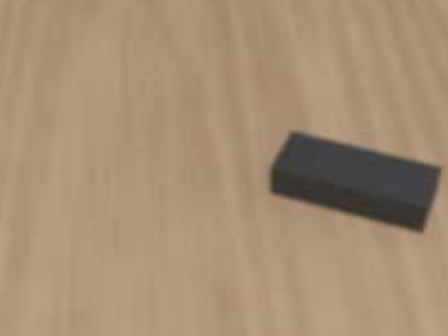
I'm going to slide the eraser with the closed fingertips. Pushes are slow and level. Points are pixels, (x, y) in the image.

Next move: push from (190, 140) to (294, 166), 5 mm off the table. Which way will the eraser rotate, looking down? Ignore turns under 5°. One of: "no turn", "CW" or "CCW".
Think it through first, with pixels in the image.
In the image, it goes mostly right.
The center of mass is at (355, 180).
The push's line passes through the center of mass.
Pushing right, through the center of mass, slides it with almost no turn.
Answer: no turn
